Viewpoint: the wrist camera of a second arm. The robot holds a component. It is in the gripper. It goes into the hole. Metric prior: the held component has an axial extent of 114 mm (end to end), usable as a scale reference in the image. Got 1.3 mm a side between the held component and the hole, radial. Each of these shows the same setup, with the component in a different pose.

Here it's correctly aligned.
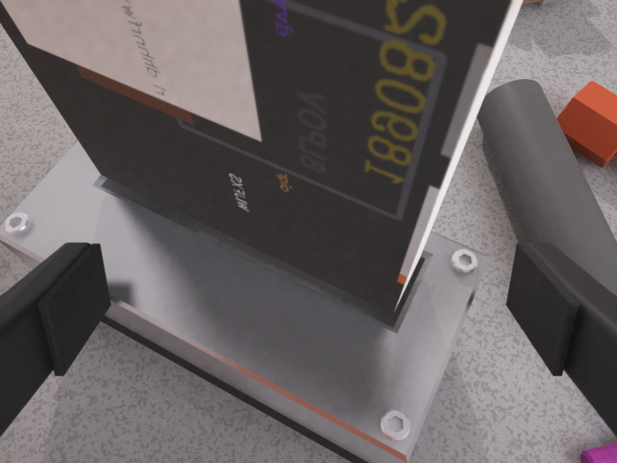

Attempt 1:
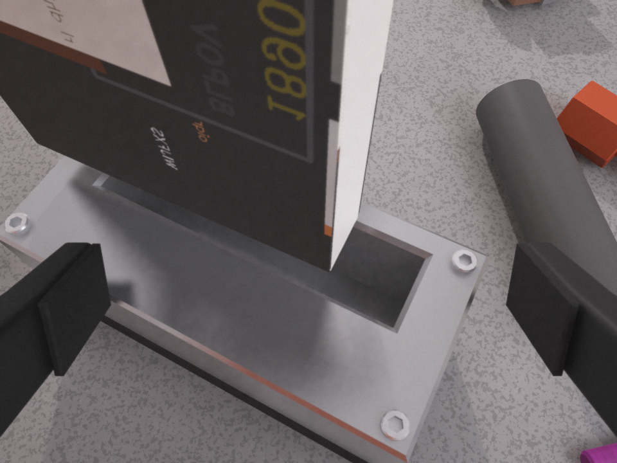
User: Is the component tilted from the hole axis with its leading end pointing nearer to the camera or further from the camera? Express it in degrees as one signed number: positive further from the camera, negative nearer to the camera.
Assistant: 1
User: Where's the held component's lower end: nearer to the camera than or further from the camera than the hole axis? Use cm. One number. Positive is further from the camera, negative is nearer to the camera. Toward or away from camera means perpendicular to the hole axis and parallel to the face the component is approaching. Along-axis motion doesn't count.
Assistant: 1.23

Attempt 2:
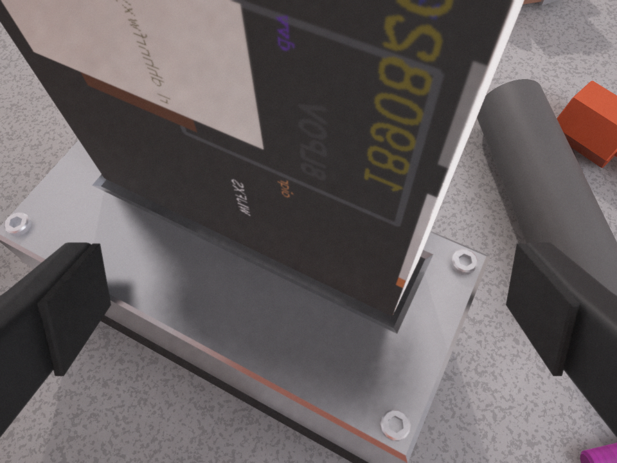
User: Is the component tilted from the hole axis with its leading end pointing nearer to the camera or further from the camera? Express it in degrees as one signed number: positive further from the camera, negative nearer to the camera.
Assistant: 0
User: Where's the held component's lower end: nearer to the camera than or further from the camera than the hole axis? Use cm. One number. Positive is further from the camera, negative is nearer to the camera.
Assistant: 0.02

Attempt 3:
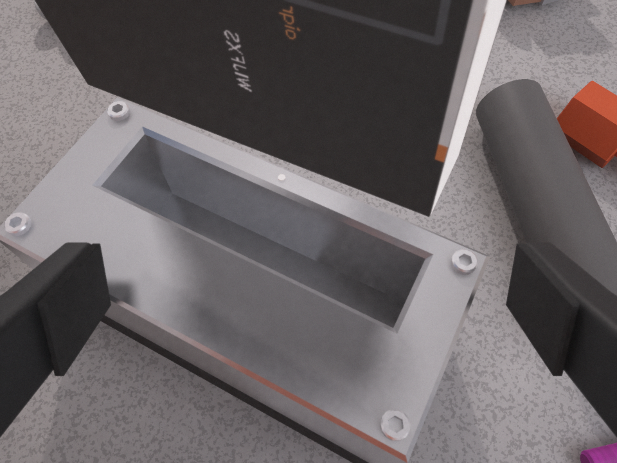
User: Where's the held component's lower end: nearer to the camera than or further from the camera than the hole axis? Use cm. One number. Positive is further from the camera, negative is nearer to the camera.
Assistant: 0.89
